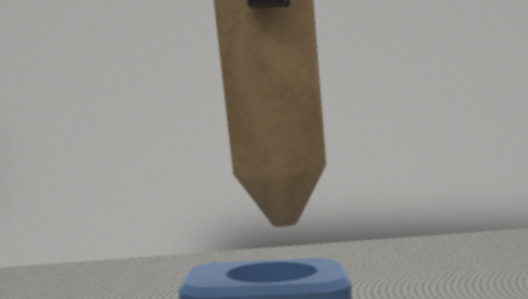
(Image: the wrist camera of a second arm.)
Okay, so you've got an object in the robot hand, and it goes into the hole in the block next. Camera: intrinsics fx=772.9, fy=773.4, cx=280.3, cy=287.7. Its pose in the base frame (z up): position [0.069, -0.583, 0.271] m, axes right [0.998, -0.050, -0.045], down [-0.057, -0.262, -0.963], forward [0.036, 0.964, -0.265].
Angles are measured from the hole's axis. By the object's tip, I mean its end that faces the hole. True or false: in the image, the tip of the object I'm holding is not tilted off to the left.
True
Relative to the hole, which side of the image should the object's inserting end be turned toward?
Left
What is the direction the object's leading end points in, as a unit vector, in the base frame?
[0.05, 0.01, -1.00]
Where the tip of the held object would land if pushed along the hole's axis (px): (286, 271)
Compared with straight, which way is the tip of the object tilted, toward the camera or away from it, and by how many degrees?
Away from the camera, 2.2°
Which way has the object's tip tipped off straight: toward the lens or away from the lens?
Away from the lens, by 2.2°.
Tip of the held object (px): (284, 224)
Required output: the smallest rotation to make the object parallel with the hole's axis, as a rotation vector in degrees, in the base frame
[-2, 3, 0]
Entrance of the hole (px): (271, 271)
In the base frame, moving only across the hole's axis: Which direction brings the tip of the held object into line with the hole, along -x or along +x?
-x
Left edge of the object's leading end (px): (272, 225)
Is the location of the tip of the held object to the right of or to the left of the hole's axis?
Right
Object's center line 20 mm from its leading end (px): (276, 136)
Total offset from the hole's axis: 3.6 mm
